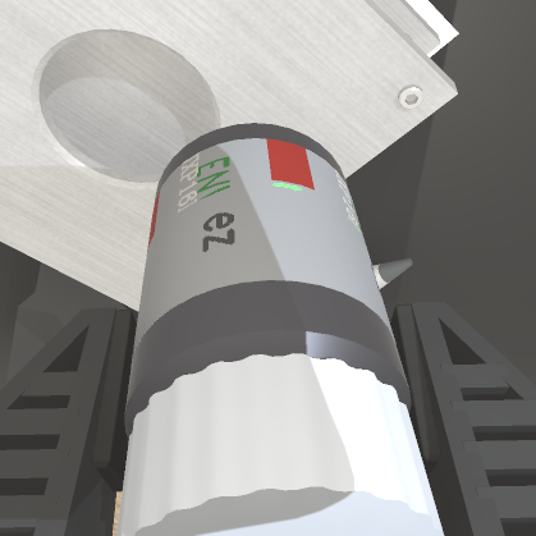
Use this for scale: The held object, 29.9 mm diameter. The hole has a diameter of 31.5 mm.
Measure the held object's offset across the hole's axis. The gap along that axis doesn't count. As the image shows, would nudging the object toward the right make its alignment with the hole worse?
Yes

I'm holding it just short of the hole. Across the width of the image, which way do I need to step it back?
To the left.

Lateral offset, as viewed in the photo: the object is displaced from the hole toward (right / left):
Right

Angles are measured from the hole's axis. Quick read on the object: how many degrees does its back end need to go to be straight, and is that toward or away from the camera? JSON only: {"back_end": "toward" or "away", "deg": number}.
{"back_end": "away", "deg": 7.7}

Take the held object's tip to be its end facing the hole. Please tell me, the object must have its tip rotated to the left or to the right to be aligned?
To the right.
